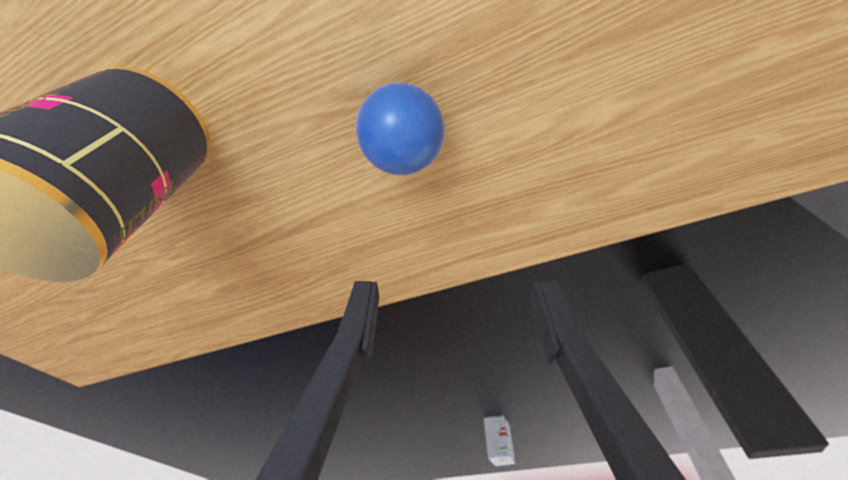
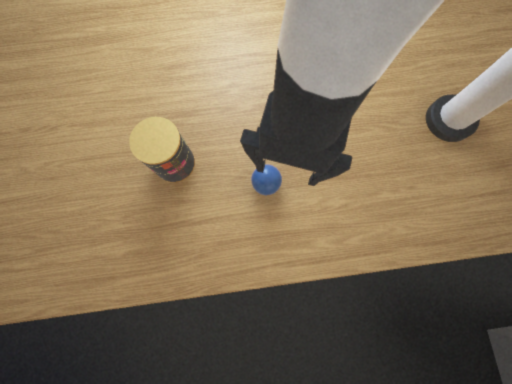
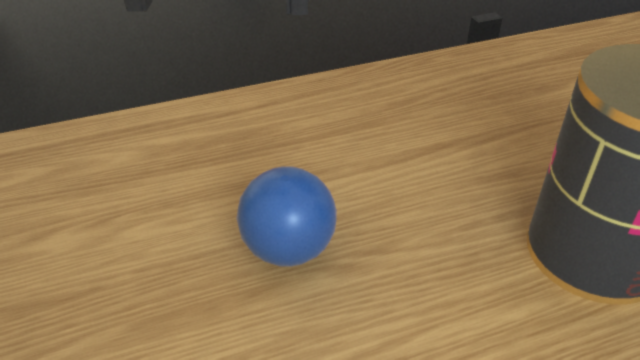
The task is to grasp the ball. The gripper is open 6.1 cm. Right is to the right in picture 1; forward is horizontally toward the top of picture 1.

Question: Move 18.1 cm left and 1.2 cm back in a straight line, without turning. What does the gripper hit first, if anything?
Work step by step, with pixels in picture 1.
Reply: Path of the gripper's tip: (455, 289) to (28, 303)
Height above the table: 13.6 cm to 13.6 cm
Nothing is in the way.
Answer: Nothing
